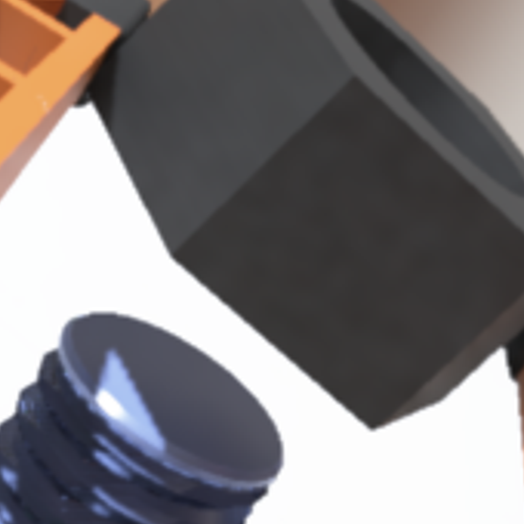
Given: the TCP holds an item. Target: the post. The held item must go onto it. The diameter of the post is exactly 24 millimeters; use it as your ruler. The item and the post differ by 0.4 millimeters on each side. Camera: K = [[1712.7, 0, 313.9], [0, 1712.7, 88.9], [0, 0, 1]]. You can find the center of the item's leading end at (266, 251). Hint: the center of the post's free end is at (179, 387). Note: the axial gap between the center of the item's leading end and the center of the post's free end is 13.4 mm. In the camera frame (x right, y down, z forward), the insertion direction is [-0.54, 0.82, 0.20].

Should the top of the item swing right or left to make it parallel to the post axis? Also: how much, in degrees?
12° left
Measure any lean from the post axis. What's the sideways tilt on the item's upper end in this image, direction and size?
Right, 12°
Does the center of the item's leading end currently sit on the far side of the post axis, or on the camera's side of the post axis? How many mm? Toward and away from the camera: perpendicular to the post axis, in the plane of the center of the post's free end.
4.6 mm to the far side
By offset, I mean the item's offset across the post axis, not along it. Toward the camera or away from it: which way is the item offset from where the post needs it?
Away
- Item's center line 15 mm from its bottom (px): (386, 135)
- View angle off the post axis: 68°
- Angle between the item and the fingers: 90°
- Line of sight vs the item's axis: 74°
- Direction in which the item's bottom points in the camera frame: [-0.70, 0.69, 0.19]
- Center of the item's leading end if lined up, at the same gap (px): (260, 266)
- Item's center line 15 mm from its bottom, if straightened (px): (358, 113)
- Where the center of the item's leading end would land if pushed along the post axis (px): (187, 369)
